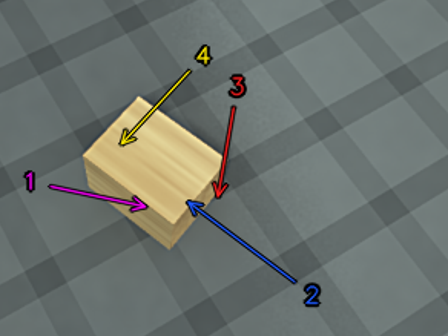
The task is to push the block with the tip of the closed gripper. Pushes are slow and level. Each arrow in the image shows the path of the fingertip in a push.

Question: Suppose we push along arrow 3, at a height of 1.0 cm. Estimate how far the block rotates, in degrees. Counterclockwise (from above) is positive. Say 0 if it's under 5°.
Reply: -38
